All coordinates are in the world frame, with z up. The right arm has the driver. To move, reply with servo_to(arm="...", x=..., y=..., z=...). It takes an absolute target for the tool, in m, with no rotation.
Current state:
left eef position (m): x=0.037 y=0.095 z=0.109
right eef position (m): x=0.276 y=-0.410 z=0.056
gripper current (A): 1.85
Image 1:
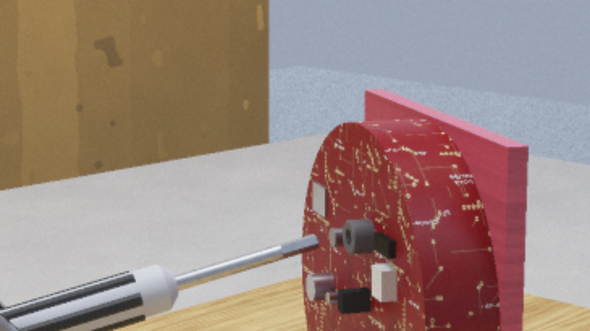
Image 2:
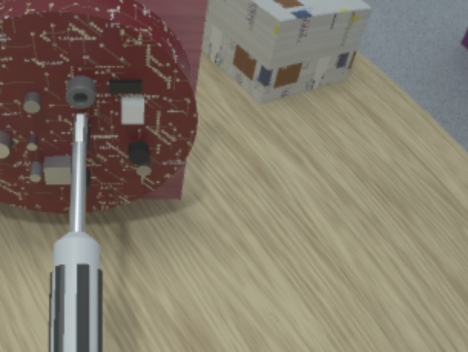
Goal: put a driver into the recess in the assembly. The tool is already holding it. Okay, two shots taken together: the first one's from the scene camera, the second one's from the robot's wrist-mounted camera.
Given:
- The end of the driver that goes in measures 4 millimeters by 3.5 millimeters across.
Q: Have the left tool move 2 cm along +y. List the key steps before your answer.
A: Now at x=0.037 y=0.095 z=0.109
Move by x=0.000 y=0.020 z=0.000
x: 0.037 + 0.000 = 0.037
y: 0.095 + 0.020 = 0.115
z: 0.109 + 0.000 = 0.109
Final answer: servo_to(arm="left", x=0.037, y=0.115, z=0.109)
